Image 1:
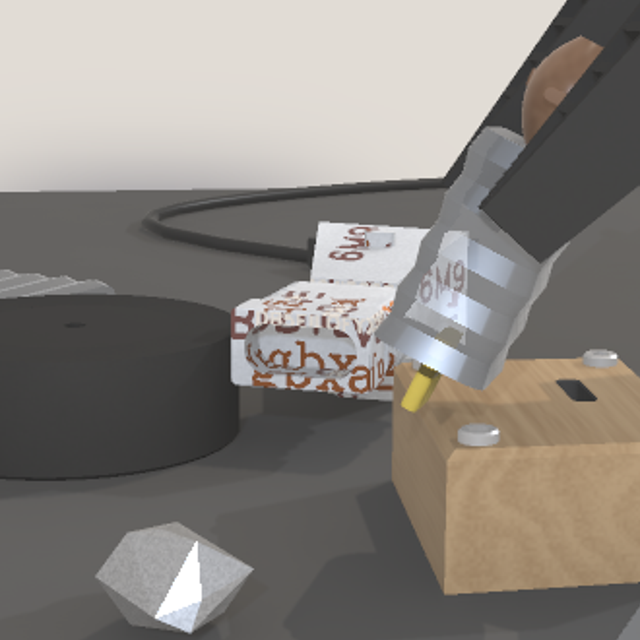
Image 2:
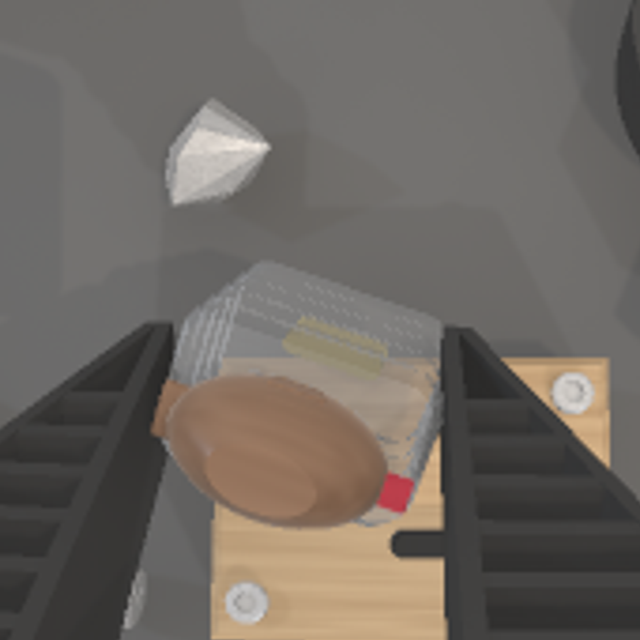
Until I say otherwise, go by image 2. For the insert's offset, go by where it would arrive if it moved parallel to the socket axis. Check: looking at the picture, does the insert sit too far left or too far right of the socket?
Too far left
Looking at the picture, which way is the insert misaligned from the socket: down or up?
Up
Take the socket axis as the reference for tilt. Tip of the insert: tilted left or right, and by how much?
Right by 2.9°
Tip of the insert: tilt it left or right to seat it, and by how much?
Left by 2.9°
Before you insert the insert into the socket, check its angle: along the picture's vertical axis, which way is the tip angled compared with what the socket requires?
Up
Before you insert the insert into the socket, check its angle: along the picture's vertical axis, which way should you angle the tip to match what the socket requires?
Down
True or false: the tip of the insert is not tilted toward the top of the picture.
False
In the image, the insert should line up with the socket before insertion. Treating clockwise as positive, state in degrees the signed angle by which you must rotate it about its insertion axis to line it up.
-19.6°
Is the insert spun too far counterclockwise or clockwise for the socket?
Clockwise
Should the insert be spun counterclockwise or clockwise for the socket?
Counterclockwise
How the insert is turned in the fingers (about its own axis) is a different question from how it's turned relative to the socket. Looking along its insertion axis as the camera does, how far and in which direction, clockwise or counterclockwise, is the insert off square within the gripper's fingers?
It's 17.8° clockwise off square in the fingers.
